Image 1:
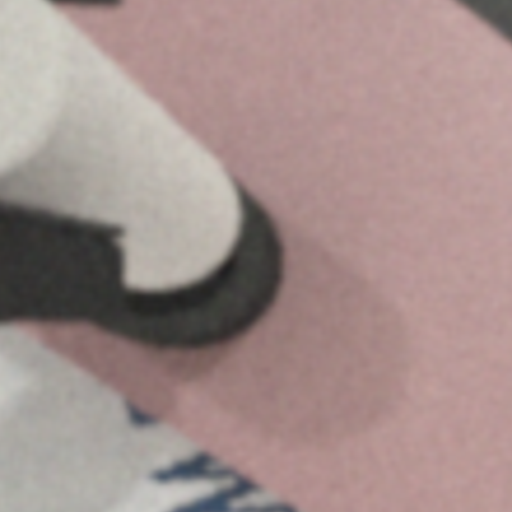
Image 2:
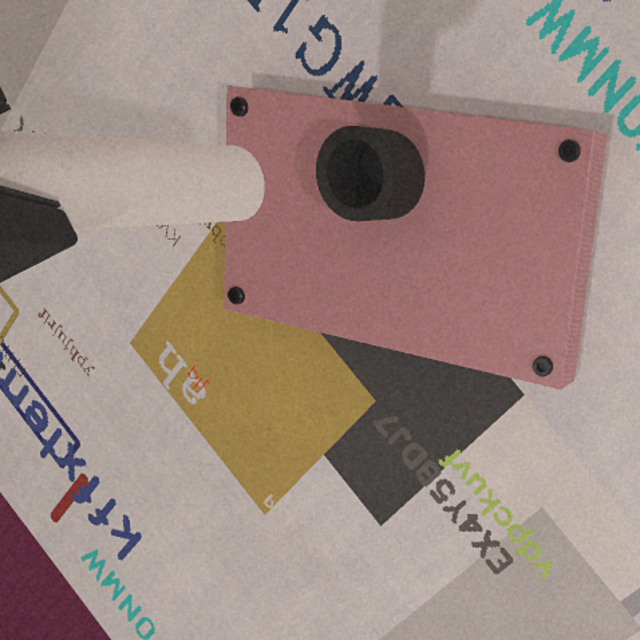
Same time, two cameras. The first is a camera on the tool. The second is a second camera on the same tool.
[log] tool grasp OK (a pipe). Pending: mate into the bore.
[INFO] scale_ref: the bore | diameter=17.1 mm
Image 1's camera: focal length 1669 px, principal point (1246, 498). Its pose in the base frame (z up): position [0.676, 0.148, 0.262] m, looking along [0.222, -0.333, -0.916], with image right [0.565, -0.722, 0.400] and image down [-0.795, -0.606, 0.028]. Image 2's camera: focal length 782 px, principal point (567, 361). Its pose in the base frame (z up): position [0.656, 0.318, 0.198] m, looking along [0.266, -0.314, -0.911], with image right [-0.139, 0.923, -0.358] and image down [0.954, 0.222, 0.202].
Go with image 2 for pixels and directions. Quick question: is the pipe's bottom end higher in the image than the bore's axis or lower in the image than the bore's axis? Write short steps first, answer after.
Tip at (235, 183), bore at (353, 174)
Gap along the axis ≈ 35.4 mm
Pushed straight in, it lands at (337, 184)
Its miss has a component of 10.4 px toward the bottom of the picture
Scale that way ≈ 4.02 px/mm
Offset = 10.4 / 4.02 = 2.6 mm
So: lower
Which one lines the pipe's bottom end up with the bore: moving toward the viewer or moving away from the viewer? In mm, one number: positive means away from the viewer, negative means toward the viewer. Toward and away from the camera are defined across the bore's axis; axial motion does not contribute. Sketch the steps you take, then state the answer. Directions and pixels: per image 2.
Tip at (235, 183), bore at (353, 174)
Gap along the axis ≈ 35.4 mm
Pushed straight in, it lands at (337, 184)
Its miss has a component of 15.7 px away from the viewer
Scale that way ≈ 3.27 px/mm
Offset = 15.7 / 3.27 = 4.8 mm
So: -4.8
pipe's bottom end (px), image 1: (148, 209)
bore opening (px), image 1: (154, 244)
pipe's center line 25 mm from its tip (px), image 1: (90, 172)
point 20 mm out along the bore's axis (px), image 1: (117, 223)
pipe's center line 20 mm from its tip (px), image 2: (157, 182)
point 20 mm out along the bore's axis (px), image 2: (300, 172)
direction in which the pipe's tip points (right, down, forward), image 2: [0.36, -0.20, 0.91]
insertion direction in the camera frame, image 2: [0.36, -0.20, 0.91]
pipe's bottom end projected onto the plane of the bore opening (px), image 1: (208, 248)
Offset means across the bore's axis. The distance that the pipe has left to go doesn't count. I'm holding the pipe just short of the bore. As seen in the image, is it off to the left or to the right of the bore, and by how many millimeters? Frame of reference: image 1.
To the right, 5.5 mm
